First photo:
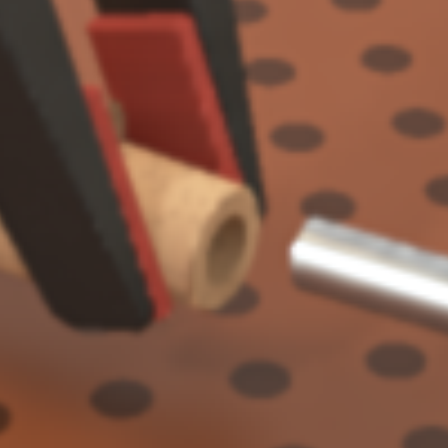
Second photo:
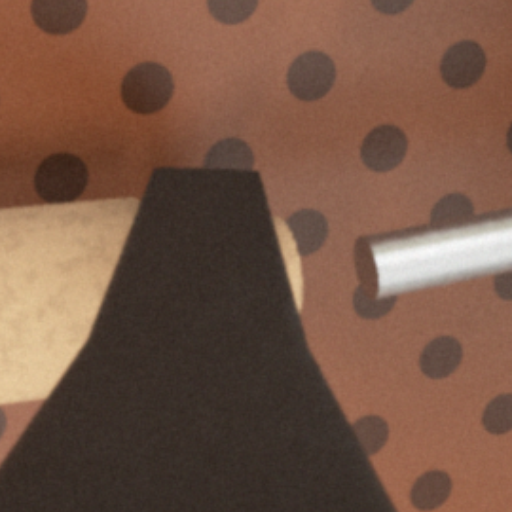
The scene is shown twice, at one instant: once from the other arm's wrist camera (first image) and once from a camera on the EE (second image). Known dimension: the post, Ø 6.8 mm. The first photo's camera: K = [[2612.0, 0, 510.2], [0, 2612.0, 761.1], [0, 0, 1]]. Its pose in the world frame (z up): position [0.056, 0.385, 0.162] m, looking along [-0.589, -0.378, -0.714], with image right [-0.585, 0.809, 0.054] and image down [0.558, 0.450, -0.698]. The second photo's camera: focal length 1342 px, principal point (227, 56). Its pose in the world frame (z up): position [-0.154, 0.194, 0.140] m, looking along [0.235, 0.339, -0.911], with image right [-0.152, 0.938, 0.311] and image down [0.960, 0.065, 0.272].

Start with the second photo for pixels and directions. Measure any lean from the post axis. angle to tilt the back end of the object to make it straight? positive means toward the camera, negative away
-3°
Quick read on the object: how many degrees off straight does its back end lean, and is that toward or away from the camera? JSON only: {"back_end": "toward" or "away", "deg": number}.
{"back_end": "toward", "deg": 3}
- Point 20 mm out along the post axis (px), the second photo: (185, 304)
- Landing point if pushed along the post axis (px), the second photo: (357, 258)
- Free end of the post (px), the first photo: (307, 253)
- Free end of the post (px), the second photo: (366, 268)
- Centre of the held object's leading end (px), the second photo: (282, 273)
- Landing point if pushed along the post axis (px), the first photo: (307, 275)
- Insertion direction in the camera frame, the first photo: [0.92, 0.32, -0.24]
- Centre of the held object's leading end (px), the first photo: (226, 250)
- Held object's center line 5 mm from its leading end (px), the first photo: (181, 233)
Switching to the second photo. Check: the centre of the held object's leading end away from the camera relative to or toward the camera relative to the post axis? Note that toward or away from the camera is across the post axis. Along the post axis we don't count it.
Away
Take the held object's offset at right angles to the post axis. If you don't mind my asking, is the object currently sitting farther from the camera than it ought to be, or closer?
farther
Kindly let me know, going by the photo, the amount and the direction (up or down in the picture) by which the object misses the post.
Up, 1.2 mm
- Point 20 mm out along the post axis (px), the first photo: (117, 196)
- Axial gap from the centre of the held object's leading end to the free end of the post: 8.6 mm
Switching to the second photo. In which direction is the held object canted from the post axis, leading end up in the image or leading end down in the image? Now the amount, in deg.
4° down
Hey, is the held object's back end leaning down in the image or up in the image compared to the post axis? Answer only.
Up
